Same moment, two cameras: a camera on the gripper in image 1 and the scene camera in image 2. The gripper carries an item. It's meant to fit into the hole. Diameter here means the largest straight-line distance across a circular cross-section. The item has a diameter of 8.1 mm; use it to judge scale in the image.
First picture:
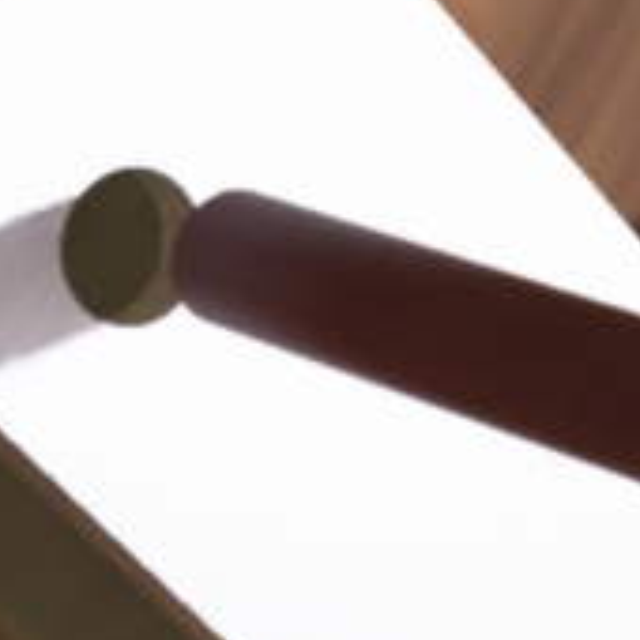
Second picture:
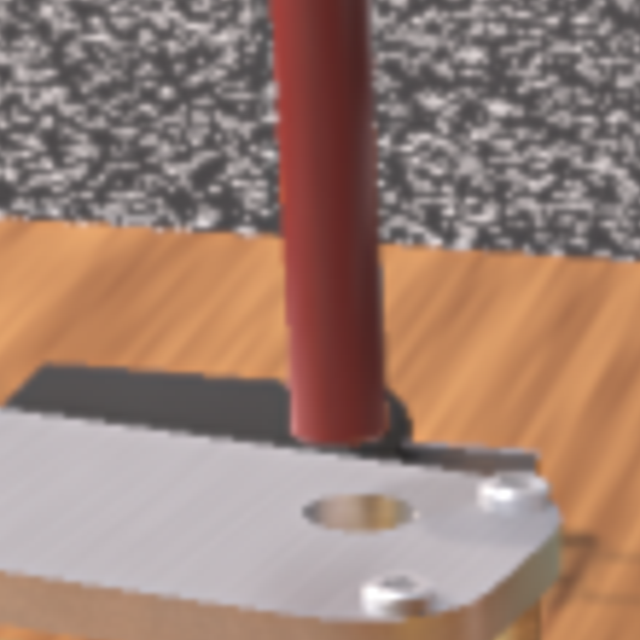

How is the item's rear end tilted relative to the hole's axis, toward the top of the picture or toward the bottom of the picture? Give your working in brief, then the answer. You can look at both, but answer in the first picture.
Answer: Leading end at (227, 255)
30 mm back along its center line: (560, 370)
If it were straight, that would be at (556, 304)
The difference has a component of 64.6 px toward the bottom of the picture
At about 20.04 px/mm, that's 64.6 / 20.04 = 3.2 mm
Its rear end leans asin(3.2 / 30) = 6° that way, so its leading end points toward the top of the picture
Final answer: down
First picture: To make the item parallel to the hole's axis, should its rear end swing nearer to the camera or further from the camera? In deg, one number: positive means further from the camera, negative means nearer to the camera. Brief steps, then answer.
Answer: If it were straight, the item would be seen about 33° from end-on
It's seen about 35° from end-on
Its rear end leans 35 - 33 = 2° further from the camera, so its leading end points nearer to the camera
Final answer: -2
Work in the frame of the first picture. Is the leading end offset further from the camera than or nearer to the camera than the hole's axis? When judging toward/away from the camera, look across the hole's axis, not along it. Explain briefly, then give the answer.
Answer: The first picture: leading end at (227, 255), hole at (133, 247)
The second picture: leading end at (340, 436), hole at (360, 512)
Let g be the gap along the axis, d the offset away from the first picture's camera, and s the offset downward in the first picture
s ≈ -0.3 mm
In the first picture it looks 5.1 mm out along the axis: 0.52 g + 0.85 d = 5.1
In the second picture it looks 6.3 mm out along the axis: 0.94 g - 0.07 d + 0.33 s = 6.3
Solving: g = 6.9 mm, d = 1.8 mm
Final answer: further
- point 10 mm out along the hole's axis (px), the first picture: (230, 261)
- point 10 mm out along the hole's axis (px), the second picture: (361, 397)
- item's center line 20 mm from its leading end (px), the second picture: (329, 195)
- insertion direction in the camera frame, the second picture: [0.01, 0.92, 0.39]
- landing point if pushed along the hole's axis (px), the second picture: (339, 515)
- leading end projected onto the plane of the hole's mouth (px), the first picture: (162, 245)
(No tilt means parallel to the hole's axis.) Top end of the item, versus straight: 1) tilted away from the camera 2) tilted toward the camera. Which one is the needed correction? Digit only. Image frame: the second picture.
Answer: 2
